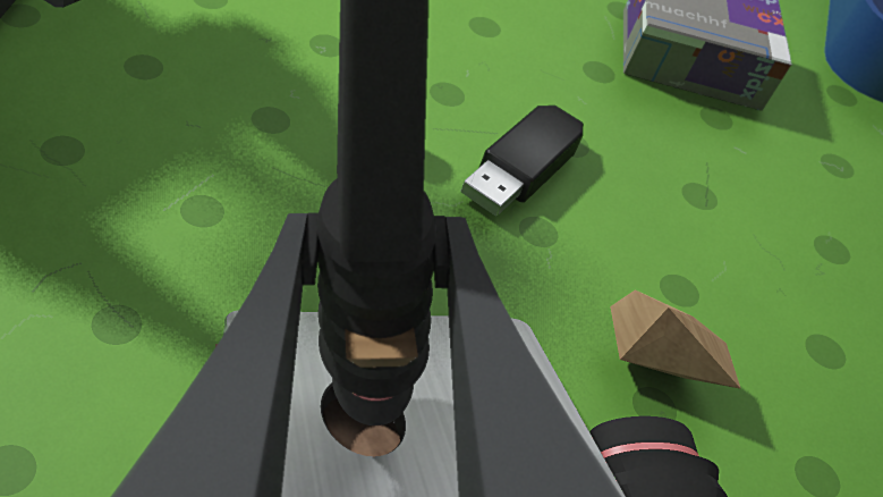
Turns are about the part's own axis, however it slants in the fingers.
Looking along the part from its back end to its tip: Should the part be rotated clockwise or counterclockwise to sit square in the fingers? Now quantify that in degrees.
Clockwise, 4 degrees
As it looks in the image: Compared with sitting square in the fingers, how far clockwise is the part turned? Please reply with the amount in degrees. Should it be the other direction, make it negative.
-4
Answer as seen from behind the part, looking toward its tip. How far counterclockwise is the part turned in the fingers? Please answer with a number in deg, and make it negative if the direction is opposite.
4
